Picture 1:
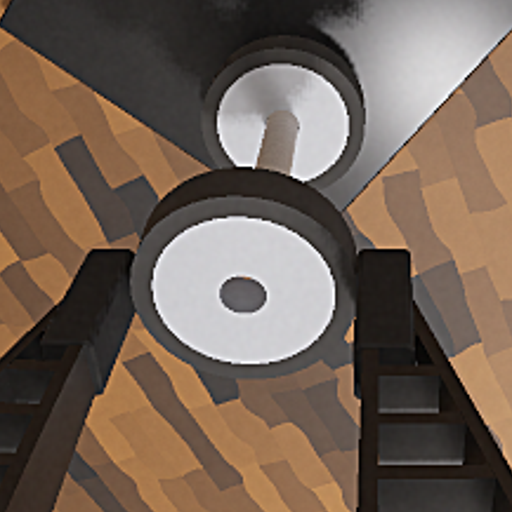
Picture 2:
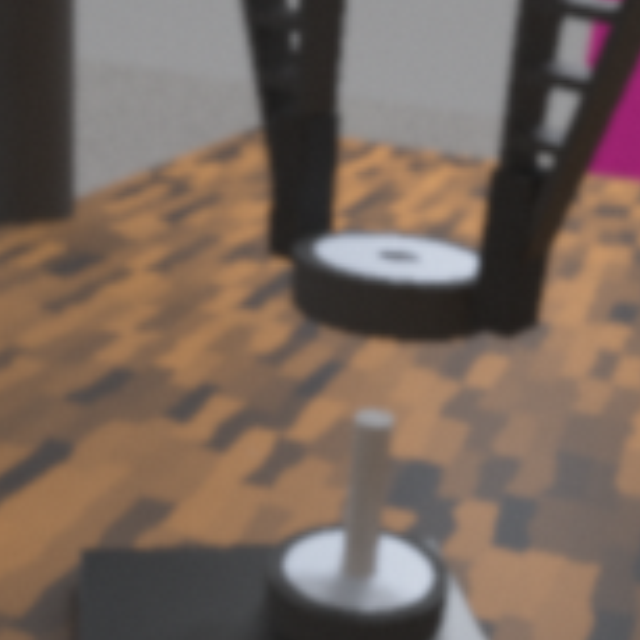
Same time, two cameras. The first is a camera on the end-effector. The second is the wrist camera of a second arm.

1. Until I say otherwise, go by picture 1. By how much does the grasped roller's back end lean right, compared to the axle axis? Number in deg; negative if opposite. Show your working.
Leading end at (248,260)
10 mm back along its center line: (243,292)
If it were straight, that would be at (242,291)
The difference has a component of 1.7 px right
At about 5.69 px/mm, that's 1.7 / 5.69 = 0.3 mm
Its back end leans asin(0.3 / 10) = 2° that way, so its leading end points left
So: 2
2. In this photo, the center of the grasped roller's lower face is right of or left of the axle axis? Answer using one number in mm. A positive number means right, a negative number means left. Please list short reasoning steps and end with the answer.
Leading end at (248,260), axle at (267,196)
Gap along the axis ≈ 23.1 mm
Pushed straight on, it lands at (261,199)
Its miss has a component of 5.2 px left
Scale that way ≈ 4.81 px/mm
Offset = 5.2 / 4.81 = 1.1 mm
So: -1.1
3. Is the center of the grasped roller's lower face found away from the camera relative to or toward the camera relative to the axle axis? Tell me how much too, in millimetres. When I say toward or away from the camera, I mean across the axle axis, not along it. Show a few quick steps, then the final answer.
Picture 1: leading end at (248,260), axle at (267,196)
Picture 2: leading end at (393,311), axle at (374,418)
Let g be the gap along the axis, d the offset away from picture 1's camera, and s the offset to the right in picture 1
s ≈ -1.1 mm
In picture 1 it looks 12.3 mm out along the axis: 0.49 g + 0.87 d + 0.01 s = 12.3
In picture 2 it looks 21.1 mm out along the axis: 0.91 g + 0.26 d + 0.31 s = 21.1
Solving: g = 23.3 mm, d = 1.0 mm
So: Away, 1.0 mm
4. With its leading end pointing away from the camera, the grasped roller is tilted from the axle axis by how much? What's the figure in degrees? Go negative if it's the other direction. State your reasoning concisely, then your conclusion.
If it were straight, the grasped roller would be seen about 34° from end-on
It's seen about 35° from end-on
Its back end leans 35 - 34 = 1° away from the camera, so its leading end points toward the camera
So: -1
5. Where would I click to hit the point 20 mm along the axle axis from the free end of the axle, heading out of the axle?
(257,247)
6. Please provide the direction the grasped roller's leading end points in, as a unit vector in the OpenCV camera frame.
[-0.04, -0.58, 0.82]
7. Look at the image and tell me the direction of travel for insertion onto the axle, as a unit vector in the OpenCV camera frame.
[-0.02, -0.55, 0.84]
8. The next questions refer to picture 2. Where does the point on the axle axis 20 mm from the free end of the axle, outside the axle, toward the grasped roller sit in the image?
(383,325)
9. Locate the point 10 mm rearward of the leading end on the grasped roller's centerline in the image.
(398,260)
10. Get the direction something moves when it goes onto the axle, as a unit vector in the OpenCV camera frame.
[-0.09, 0.88, 0.47]
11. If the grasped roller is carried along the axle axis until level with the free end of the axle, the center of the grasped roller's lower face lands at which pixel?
(381,419)
